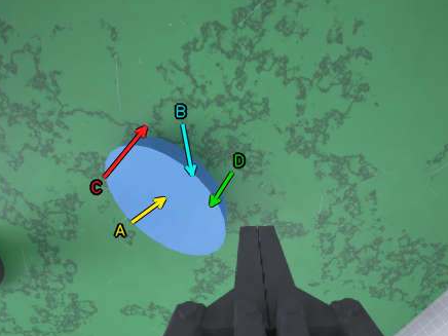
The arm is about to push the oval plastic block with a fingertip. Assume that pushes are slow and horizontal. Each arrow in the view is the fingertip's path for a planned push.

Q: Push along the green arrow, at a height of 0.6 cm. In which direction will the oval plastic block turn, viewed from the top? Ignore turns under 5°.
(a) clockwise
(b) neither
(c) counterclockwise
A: a
